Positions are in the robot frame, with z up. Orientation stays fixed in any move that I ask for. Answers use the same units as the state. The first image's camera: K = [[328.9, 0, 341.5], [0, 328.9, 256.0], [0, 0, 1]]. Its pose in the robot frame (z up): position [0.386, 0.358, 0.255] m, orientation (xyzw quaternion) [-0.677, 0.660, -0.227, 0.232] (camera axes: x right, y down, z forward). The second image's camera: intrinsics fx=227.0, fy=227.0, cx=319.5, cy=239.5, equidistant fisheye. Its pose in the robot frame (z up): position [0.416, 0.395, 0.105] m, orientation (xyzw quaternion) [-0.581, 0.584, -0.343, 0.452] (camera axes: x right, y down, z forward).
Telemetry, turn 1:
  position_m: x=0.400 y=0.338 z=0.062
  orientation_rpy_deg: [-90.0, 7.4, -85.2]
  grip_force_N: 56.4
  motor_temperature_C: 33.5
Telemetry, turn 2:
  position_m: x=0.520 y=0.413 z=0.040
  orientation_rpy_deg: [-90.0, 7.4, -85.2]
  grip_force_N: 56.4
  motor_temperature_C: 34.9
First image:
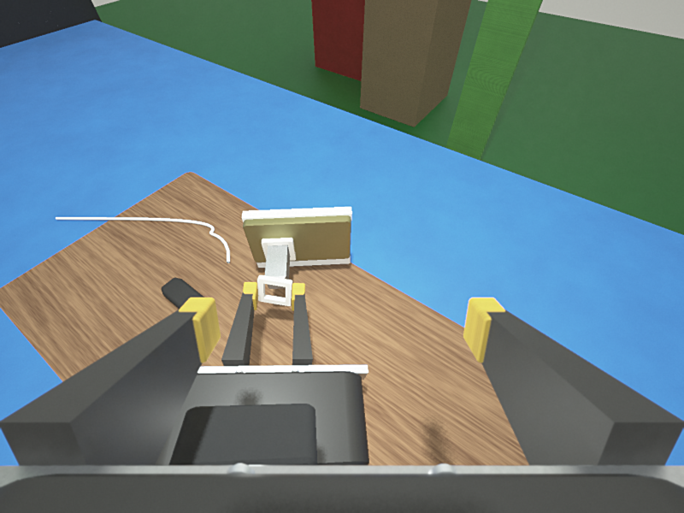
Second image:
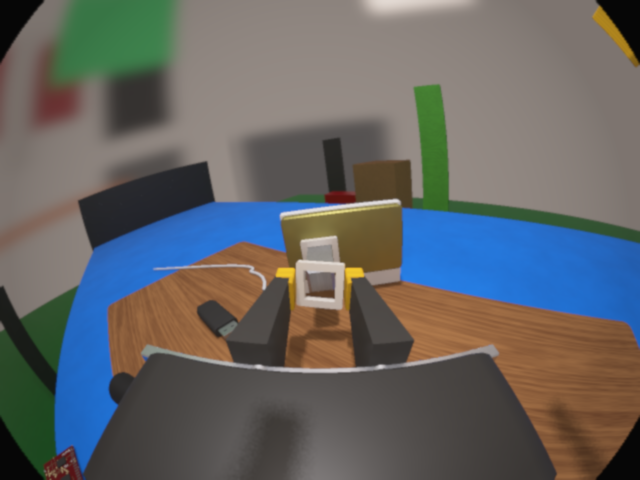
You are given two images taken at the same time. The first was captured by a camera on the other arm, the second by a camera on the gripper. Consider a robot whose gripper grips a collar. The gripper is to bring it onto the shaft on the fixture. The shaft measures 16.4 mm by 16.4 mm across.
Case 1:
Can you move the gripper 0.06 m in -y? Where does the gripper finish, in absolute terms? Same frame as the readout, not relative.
x=0.520 y=0.353 z=0.040
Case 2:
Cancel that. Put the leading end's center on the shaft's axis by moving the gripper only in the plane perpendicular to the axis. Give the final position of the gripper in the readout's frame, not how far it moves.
x=0.520 y=0.413 z=0.038
